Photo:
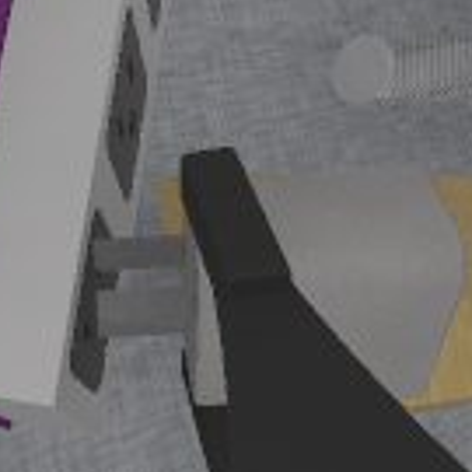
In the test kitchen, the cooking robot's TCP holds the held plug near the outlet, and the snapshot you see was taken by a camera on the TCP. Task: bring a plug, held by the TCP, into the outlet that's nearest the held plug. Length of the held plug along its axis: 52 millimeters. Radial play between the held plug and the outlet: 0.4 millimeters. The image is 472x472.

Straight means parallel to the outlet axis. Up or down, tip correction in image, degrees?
Up 10°
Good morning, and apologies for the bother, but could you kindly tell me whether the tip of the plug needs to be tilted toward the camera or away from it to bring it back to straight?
Away
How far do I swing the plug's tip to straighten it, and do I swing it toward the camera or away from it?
10°, away from the camera
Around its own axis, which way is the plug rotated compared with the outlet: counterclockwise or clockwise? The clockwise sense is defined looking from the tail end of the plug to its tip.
clockwise
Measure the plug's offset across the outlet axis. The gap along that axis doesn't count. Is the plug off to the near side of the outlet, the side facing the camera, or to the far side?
near
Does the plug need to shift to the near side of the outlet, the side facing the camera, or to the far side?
far
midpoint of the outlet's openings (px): x=98, y=306
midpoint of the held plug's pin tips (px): x=96, y=301
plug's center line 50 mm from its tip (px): x=407, y=285
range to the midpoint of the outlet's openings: 15.2 cm
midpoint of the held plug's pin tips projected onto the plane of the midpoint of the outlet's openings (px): x=86, y=300
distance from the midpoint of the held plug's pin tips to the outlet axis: 10.6 mm
